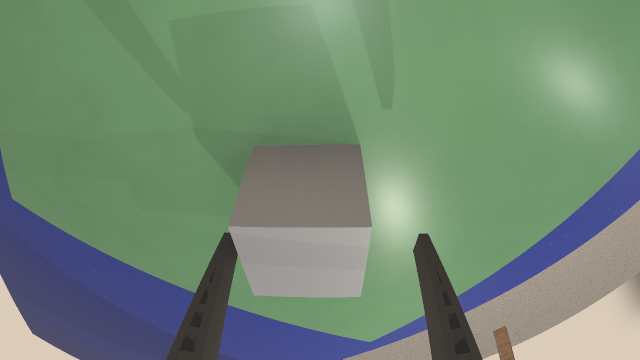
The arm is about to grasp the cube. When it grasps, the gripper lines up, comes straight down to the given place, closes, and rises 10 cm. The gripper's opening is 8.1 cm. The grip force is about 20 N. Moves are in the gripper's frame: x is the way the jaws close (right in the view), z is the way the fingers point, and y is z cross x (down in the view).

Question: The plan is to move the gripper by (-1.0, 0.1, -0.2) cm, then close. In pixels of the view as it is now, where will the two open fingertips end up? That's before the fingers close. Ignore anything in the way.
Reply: (215, 245) and (394, 247)

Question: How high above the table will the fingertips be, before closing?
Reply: 4.5 cm

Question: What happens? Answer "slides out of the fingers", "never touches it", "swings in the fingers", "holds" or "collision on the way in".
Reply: holds

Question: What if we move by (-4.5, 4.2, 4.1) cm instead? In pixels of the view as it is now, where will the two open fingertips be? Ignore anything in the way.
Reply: (198, 229) and (319, 233)

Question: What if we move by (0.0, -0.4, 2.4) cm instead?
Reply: (244, 198) and (407, 199)

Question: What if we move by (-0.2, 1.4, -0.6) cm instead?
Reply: (235, 268) and (406, 270)
